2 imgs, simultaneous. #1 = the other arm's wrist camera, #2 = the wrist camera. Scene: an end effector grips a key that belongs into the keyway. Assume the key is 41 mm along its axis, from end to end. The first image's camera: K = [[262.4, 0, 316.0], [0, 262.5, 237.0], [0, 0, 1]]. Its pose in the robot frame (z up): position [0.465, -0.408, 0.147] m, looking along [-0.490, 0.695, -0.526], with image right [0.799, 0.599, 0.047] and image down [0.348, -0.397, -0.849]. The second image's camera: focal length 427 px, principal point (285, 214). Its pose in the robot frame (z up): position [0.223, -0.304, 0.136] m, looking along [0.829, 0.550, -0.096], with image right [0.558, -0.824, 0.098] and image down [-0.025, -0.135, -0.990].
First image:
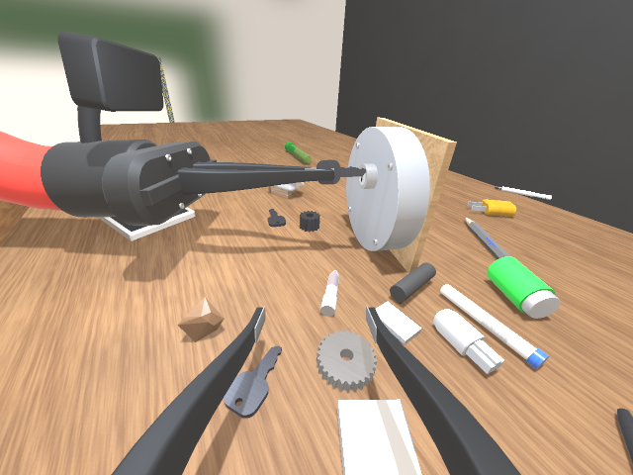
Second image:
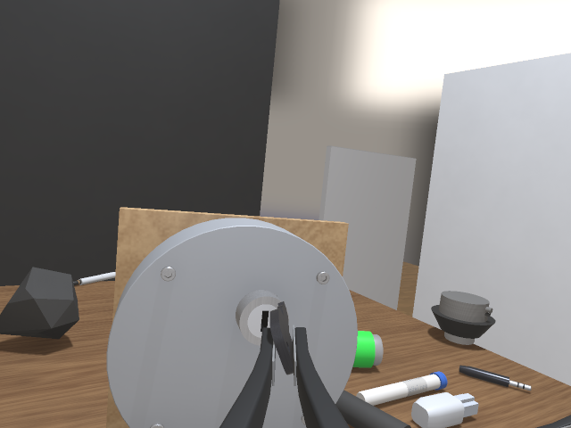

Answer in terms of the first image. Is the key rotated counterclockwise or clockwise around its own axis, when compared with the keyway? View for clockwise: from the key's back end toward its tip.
Counterclockwise
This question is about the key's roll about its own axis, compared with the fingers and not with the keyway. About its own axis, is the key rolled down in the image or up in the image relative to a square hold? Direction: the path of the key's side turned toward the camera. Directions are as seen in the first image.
Up
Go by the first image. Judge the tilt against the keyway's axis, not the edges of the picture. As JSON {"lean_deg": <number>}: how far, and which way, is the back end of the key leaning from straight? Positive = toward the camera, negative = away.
{"lean_deg": -15}
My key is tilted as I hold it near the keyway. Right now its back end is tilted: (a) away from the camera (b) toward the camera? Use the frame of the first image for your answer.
a
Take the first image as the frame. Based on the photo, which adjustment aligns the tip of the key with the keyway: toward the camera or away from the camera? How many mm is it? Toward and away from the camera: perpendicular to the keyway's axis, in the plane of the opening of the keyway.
Away, 8.8 mm
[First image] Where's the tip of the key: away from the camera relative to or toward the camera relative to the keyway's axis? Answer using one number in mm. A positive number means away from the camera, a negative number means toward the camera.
-8.8
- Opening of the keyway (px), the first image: (362, 176)
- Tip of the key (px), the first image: (365, 170)
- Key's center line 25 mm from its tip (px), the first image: (335, 172)
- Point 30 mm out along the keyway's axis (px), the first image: (329, 177)
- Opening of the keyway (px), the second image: (264, 321)
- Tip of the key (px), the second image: (282, 304)
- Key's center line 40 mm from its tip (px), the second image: (283, 353)
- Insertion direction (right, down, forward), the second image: [-0.28, -0.12, 0.95]
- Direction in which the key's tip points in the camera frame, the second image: [-0.02, -0.19, 0.98]
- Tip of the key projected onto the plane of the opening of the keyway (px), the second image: (281, 304)
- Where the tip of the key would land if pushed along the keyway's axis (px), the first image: (366, 170)
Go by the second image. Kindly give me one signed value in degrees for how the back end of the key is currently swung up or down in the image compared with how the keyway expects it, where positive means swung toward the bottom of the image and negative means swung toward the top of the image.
+4°
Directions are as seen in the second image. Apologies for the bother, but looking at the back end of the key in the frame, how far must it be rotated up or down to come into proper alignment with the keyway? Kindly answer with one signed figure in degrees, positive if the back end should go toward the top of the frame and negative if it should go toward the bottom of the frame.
+4°
